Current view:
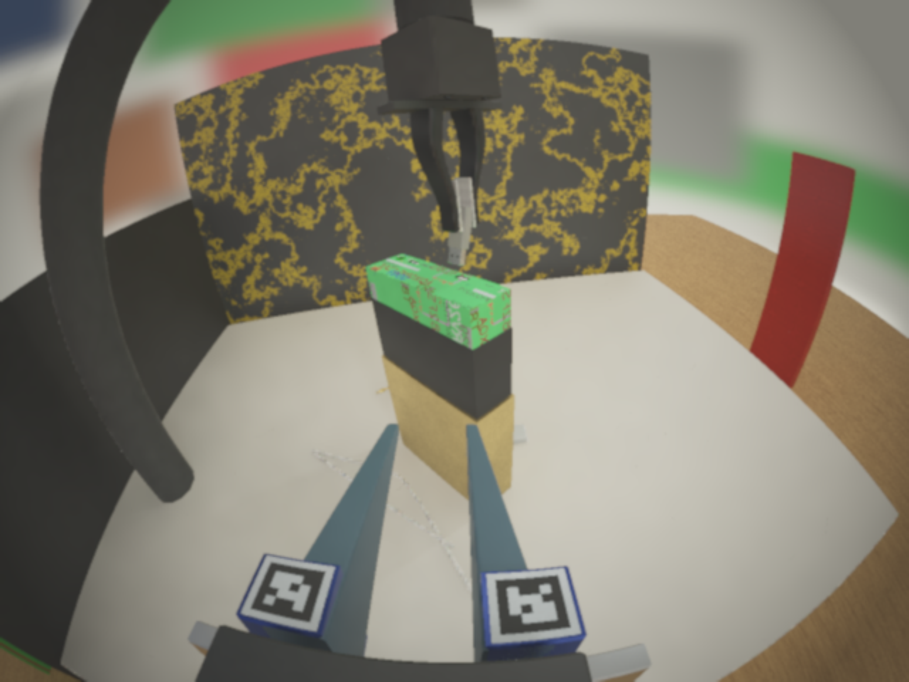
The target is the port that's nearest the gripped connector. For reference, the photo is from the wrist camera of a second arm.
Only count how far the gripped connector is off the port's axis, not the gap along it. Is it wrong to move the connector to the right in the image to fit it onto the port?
No

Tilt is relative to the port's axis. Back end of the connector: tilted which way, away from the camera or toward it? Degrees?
Away from the camera, 11°

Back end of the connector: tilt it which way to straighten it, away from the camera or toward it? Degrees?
Toward the camera, 11°

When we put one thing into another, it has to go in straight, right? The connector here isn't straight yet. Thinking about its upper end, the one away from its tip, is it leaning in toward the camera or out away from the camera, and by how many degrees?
Out away from the camera, 11 degrees.

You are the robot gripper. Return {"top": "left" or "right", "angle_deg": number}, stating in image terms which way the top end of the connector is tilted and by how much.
{"top": "right", "angle_deg": 12}

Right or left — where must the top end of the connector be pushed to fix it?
It must be pushed to the left.

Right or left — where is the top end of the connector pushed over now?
It is pushed over to the right.
